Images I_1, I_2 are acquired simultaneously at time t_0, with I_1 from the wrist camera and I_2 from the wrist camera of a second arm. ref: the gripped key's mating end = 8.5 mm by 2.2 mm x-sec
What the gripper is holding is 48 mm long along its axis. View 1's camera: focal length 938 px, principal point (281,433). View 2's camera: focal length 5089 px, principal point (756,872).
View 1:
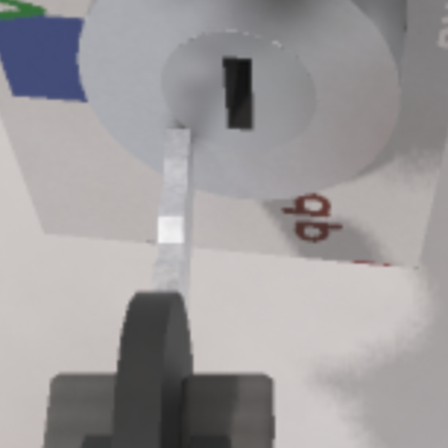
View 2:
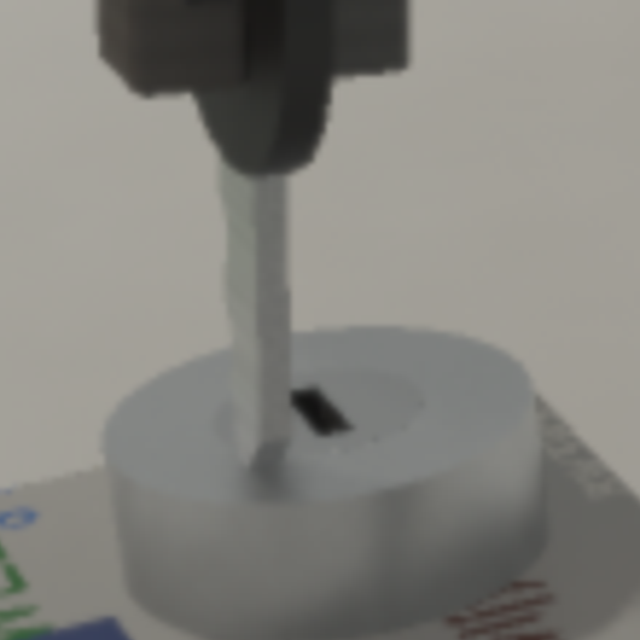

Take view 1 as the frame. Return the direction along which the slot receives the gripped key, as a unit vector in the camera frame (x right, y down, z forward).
[0.11, -0.90, 0.42]
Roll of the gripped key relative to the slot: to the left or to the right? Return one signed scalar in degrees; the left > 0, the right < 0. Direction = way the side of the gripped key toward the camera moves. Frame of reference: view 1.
0
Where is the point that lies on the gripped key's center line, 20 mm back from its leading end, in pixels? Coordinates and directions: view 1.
(170,312)
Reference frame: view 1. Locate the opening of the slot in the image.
(238,94)
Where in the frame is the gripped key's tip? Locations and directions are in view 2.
(259,459)
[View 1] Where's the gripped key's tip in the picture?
(180,138)
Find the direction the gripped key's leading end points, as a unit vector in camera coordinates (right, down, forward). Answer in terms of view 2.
[-0.02, 0.89, 0.45]
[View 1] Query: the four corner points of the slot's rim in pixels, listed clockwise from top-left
(222,56), (251,58), (253,130), (227,128)
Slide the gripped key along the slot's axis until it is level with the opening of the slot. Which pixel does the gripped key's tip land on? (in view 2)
(259,463)
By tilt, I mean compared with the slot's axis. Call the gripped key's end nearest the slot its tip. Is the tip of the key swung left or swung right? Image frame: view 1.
It's swung left.
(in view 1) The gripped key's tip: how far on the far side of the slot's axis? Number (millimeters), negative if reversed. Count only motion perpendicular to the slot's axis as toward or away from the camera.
7.2
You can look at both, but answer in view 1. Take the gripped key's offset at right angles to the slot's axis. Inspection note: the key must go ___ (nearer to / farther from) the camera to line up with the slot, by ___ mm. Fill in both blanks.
Nearer to, 7.2 mm
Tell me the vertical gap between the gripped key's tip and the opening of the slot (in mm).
0.3 mm
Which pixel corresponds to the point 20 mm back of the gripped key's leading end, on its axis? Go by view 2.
(251,173)
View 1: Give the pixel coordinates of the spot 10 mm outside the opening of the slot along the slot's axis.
(223,180)
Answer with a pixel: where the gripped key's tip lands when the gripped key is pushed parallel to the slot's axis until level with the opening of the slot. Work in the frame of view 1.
(180,136)
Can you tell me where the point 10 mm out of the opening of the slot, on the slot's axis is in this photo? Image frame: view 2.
(298,275)
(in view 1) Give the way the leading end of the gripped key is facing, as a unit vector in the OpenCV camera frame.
[0.00, -0.91, 0.42]
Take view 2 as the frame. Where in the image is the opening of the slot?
(318,412)
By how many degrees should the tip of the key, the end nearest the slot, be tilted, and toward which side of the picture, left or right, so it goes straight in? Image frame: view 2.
6° to the right
